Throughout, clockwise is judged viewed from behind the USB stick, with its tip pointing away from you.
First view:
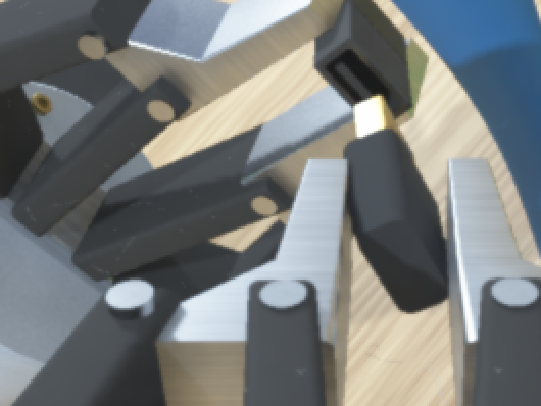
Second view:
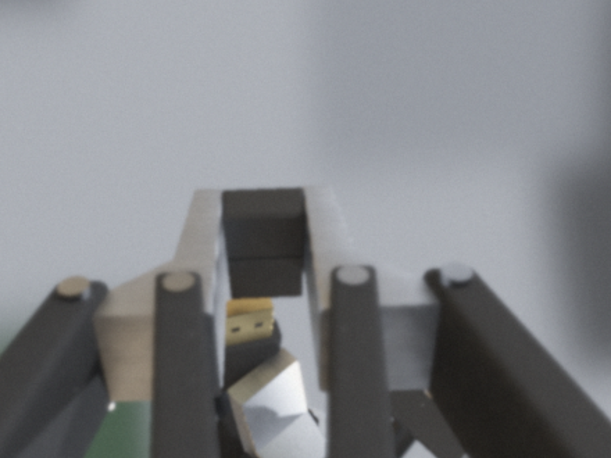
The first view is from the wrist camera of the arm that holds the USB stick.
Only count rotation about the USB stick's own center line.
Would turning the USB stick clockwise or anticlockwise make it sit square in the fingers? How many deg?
Clockwise, 24°
